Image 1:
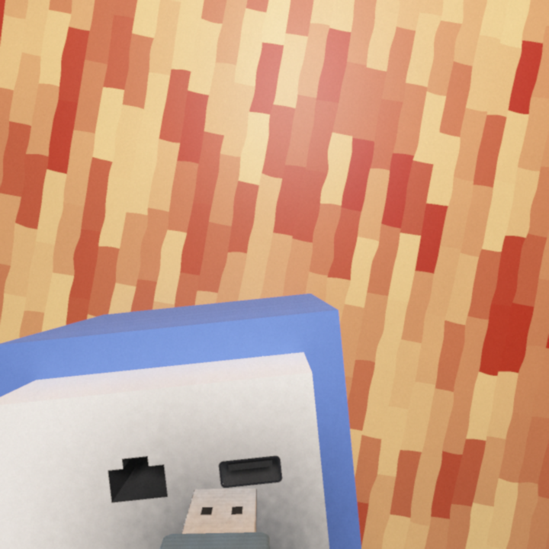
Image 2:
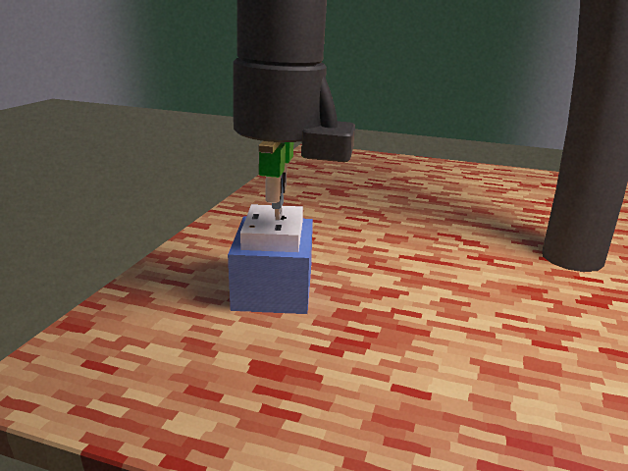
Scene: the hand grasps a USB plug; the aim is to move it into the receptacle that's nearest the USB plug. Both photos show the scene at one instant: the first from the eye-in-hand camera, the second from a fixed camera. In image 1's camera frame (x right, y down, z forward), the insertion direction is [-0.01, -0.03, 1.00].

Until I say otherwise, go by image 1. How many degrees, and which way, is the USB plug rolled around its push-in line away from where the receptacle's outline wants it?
5.9° clockwise.

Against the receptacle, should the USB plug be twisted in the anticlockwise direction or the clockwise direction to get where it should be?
anticlockwise

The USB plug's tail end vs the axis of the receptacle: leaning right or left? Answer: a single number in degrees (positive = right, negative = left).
1.4

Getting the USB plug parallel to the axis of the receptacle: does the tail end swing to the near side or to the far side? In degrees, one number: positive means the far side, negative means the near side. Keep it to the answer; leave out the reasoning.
-3.1

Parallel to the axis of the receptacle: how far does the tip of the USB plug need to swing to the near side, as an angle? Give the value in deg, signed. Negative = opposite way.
-3.1

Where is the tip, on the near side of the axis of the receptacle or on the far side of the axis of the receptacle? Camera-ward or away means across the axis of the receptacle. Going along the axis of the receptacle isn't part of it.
Far side

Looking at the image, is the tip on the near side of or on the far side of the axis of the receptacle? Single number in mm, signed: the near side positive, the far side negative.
-0.9

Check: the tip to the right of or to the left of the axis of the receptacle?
Left

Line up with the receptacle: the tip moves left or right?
Right
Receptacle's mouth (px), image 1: (250, 471)
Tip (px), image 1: (225, 498)
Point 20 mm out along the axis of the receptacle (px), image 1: (243, 548)
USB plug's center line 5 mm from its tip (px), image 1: (222, 519)
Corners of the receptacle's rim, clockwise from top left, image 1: (220, 463), (278, 457), (280, 480), (222, 486)
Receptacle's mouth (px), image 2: (278, 227)
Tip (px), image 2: (278, 217)
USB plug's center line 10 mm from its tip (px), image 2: (278, 207)
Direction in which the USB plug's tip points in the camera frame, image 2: [0.03, 0.90, 0.44]
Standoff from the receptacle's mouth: 8.1 mm
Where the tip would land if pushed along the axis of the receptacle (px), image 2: (278, 225)
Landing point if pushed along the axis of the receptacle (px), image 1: (230, 473)
